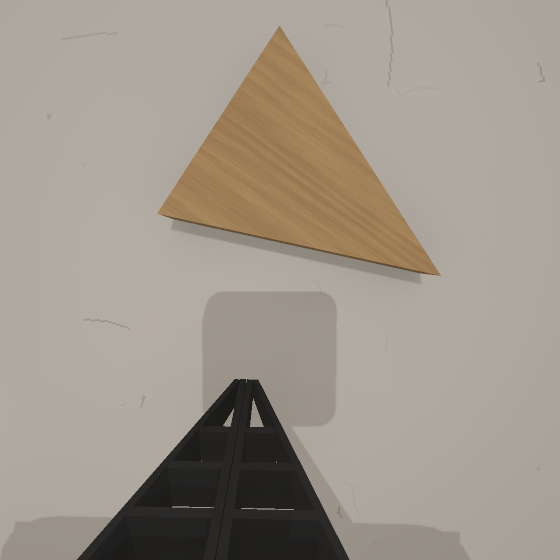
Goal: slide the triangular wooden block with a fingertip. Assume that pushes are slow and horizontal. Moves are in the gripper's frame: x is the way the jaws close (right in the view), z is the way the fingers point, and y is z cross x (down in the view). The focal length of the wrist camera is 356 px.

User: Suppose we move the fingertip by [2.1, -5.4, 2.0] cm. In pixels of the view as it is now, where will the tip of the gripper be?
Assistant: [320, 197]

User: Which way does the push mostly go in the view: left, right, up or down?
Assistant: up

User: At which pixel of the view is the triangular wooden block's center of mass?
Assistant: [292, 179]

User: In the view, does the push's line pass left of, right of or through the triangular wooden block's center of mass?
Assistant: Right of it

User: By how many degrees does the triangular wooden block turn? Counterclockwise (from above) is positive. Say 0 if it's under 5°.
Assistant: 21
